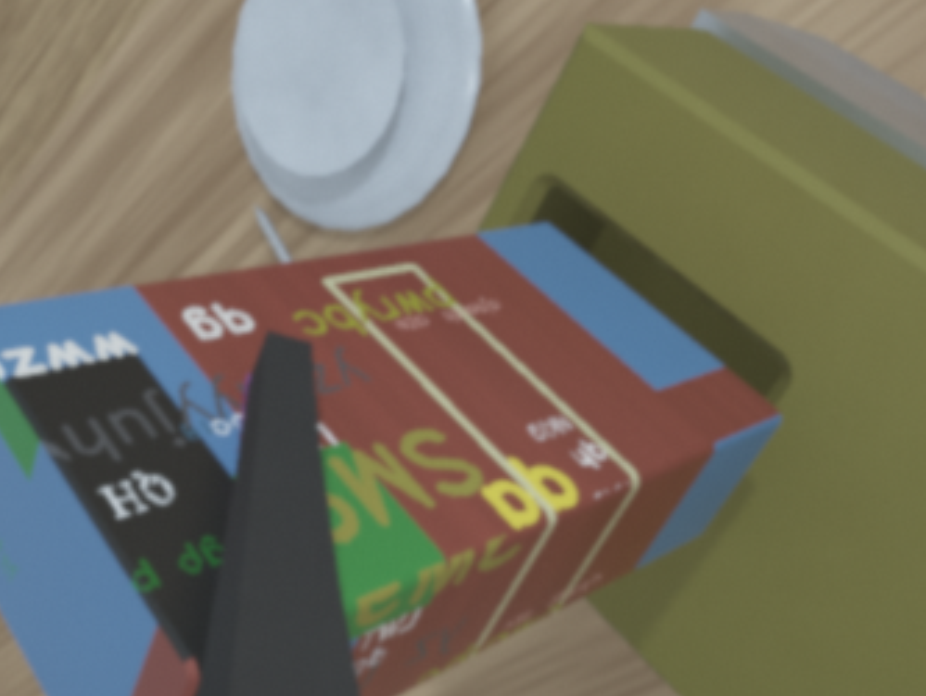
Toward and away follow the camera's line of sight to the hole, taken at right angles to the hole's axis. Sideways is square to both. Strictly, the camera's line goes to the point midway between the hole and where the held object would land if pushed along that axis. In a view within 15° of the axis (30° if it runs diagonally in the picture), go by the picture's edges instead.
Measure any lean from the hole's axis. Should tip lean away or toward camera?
away

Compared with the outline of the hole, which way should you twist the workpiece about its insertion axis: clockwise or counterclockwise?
Twist it clockwise.

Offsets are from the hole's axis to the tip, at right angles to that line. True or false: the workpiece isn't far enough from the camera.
True

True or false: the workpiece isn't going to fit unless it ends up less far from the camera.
False

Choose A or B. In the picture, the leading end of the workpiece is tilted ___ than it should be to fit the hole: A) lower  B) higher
A

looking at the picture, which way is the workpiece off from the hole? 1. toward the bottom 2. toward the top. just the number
1
